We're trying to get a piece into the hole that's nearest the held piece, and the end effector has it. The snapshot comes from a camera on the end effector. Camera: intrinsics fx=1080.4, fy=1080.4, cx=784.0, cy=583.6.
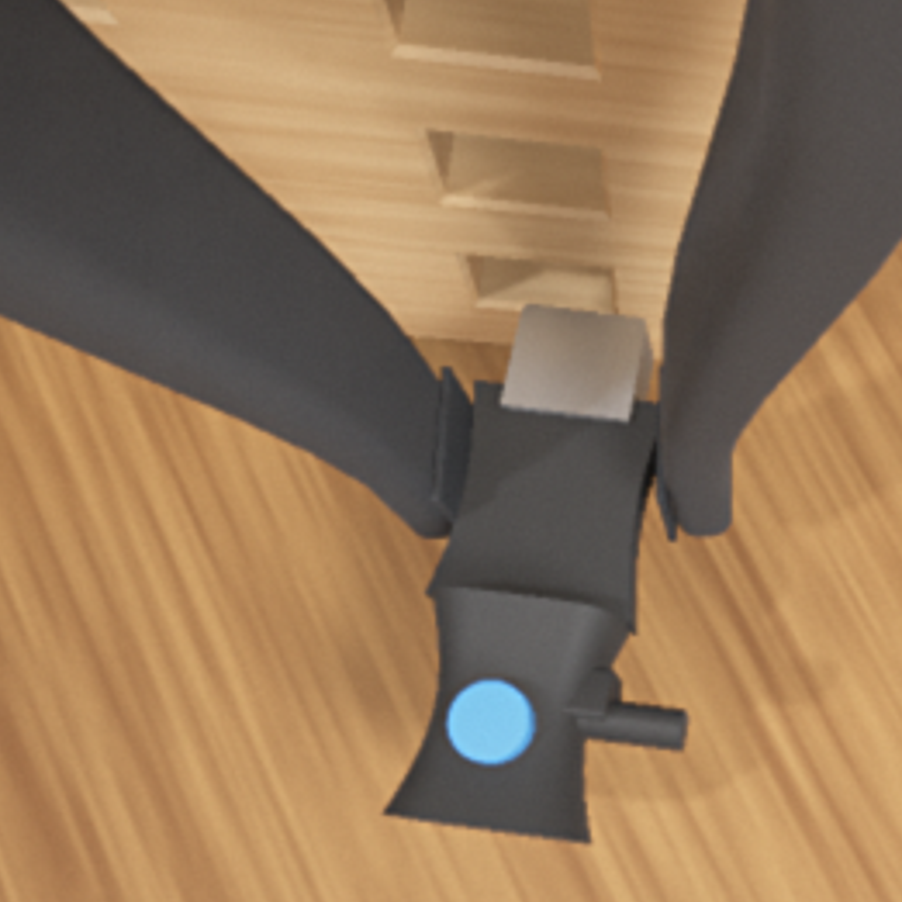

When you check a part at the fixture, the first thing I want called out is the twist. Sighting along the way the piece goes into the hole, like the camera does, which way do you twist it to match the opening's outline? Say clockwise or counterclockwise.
clockwise

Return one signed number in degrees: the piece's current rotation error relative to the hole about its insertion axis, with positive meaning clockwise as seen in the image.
-6

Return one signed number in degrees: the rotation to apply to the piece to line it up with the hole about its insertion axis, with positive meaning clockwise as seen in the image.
6

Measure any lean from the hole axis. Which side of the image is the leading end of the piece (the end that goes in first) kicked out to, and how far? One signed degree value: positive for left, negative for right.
-5°

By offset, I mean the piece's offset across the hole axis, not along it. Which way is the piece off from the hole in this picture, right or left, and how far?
Right, 6.4 mm

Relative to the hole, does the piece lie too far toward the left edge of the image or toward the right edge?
It lies too far toward the right edge.

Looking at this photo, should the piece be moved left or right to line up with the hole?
It should be moved left.
